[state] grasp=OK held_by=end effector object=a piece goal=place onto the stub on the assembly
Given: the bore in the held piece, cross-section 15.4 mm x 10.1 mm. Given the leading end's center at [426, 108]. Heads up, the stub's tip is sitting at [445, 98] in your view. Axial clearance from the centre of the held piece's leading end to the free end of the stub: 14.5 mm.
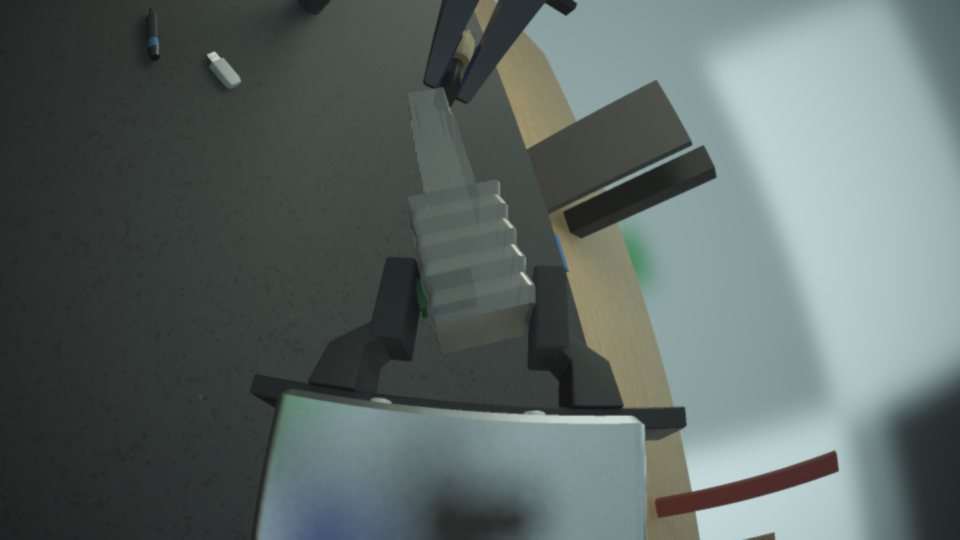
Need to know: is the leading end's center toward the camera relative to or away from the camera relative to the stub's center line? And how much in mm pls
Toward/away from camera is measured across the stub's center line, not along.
toward, 1.6 mm
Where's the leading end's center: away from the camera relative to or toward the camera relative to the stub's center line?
toward
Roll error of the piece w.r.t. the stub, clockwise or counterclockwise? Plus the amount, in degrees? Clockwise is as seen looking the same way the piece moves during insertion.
counterclockwise, 29°
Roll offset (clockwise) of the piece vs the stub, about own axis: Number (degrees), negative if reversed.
-29
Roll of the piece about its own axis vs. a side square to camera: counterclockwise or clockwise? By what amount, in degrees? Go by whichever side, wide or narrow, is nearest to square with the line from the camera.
clockwise, 6°
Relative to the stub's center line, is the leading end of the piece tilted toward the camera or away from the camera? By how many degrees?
toward, 4°
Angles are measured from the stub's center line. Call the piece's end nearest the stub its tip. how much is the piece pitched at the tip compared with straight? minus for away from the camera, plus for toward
+4°
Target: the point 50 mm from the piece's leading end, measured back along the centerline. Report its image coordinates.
[449, 196]
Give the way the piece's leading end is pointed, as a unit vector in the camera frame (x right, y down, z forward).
[-0.24, -0.87, 0.43]
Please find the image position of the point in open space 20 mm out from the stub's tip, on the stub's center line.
[439, 121]
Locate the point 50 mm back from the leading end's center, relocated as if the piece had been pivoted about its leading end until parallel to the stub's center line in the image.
[405, 184]
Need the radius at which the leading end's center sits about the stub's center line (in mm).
6.9 mm
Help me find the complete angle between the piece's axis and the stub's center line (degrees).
19°
